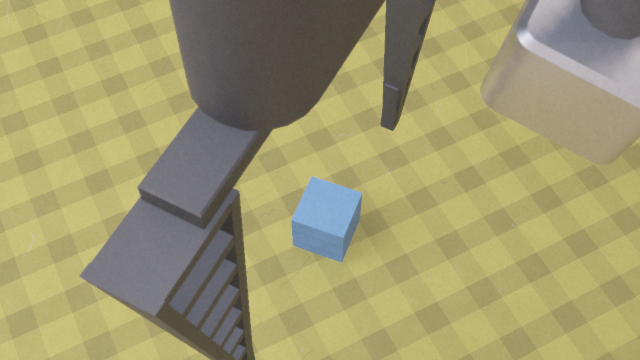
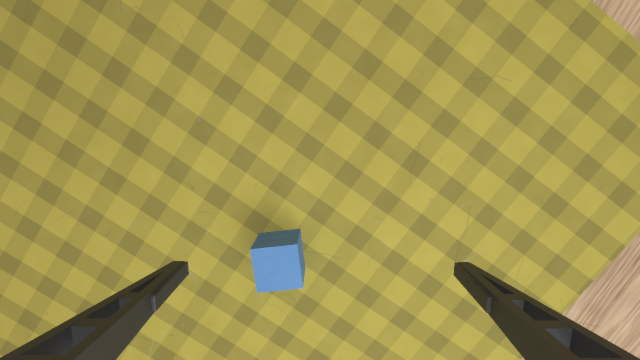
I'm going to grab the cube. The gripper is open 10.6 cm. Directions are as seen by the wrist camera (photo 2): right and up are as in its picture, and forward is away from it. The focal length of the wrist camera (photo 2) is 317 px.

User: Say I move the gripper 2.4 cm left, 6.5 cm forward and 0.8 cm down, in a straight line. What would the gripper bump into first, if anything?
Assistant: The table
